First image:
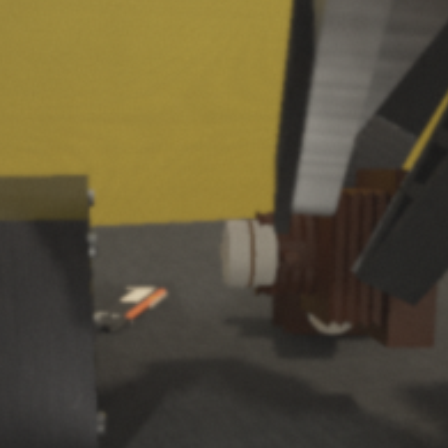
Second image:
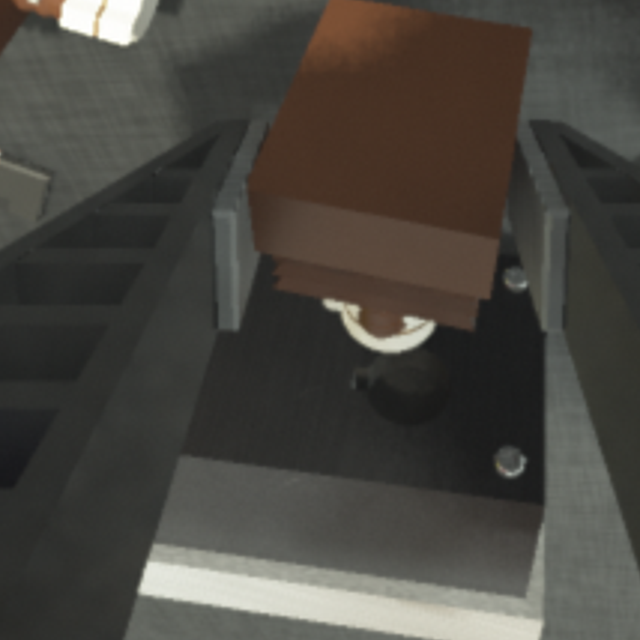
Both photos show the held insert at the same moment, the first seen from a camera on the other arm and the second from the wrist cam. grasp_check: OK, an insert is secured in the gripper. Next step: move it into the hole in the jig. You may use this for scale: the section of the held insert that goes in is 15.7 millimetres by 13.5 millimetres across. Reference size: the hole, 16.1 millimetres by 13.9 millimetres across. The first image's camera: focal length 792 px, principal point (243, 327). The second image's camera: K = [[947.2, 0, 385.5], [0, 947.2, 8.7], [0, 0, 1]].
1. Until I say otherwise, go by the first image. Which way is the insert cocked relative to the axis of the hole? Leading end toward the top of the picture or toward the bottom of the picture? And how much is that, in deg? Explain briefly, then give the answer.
Leading end at (226, 254)
20 mm back along its center line: (321, 253)
If it were straight, that would be at (320, 251)
The difference has a component of 2.4 px toward the bottom of the picture
At about 4.83 px/mm, that's 2.4 / 4.83 = 0.5 mm
Its rear end leans asin(0.5 / 20) = 1° that way, so its leading end points toward the top of the picture
Final answer: Up, 1 deg

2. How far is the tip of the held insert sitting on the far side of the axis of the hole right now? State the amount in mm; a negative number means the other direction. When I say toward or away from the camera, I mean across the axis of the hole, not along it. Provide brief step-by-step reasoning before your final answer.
The first image: leading end at (226, 254), hole at (91, 285)
The second image: leading end at (389, 310), hole at (408, 384)
Let g be the gap along the axis, d the offset away from the first image's camera, and s the offset downward in the first image
s ≈ -5.5 mm
In the first image it looks 27.1 mm out along the axis: 1.0 g + 0.01 d = 27.1
In the second image it looks -2.8 mm across the axis (right is positive): -0.95 d + 0.3 s = -2.8
Solving: g = 27.1 mm, d = 1.2 mm
Final answer: 1.2

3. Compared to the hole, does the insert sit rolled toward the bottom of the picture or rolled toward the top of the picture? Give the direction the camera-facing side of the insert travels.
Up

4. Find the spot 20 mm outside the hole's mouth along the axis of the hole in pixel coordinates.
(192, 282)

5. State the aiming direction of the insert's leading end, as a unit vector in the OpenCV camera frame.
[-0.99, 0.02, -0.15]

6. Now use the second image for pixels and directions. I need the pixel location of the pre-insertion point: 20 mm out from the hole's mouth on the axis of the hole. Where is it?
(409, 311)

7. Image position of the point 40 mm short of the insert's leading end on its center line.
(403, 101)

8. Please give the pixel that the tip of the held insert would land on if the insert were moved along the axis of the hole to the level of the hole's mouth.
(389, 412)

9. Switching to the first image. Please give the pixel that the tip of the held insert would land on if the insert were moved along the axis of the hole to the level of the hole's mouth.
(90, 257)

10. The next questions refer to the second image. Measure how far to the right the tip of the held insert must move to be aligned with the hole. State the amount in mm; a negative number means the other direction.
2.9

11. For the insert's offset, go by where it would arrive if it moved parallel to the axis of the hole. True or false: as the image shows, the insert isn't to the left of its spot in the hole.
False

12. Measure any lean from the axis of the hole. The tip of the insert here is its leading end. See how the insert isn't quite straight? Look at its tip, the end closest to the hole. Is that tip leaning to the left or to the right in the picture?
Left

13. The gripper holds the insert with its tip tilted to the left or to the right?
The tip is tilted to the left.
